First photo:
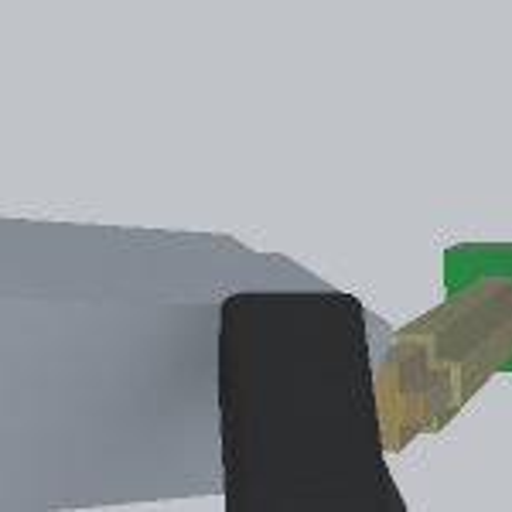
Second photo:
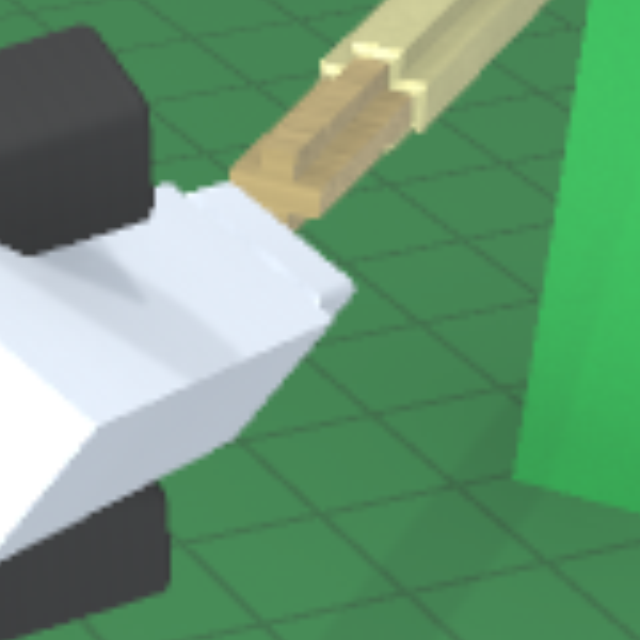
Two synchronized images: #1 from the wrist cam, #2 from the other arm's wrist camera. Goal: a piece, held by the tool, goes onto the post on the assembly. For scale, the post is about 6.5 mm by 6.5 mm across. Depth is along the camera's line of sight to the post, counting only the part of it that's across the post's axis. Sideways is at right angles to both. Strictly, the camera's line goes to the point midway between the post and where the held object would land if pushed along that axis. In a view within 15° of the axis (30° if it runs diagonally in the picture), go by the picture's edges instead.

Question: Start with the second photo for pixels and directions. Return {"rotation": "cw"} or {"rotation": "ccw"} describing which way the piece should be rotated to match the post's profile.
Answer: {"rotation": "ccw"}
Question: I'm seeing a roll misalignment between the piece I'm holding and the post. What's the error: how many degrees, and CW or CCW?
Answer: 27.3° CW
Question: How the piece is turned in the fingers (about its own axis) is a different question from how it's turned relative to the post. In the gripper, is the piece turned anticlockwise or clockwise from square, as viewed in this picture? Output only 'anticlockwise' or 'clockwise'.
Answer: clockwise
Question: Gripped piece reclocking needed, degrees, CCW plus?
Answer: +29.8°
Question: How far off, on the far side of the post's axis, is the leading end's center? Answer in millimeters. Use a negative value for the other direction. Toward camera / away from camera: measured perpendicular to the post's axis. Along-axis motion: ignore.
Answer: -4.9
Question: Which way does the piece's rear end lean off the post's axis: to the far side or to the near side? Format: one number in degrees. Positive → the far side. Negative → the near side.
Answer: -18.2
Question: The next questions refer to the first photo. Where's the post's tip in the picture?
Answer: [383, 407]
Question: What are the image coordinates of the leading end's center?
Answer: [306, 358]
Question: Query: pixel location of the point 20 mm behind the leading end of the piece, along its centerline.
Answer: [149, 360]
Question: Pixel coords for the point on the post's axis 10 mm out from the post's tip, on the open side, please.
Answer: [363, 423]
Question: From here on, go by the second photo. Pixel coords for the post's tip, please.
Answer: [274, 193]
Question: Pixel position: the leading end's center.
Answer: [239, 296]
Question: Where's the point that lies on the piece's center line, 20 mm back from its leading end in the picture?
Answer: [145, 333]
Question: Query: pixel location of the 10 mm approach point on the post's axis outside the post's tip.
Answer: [216, 251]
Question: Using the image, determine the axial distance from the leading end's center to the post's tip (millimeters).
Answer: 19.7
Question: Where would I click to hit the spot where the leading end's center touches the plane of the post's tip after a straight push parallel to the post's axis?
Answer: [353, 178]
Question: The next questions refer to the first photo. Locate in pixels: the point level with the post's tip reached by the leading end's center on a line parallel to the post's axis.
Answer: [350, 334]
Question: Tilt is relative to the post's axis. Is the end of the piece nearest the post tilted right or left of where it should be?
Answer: right
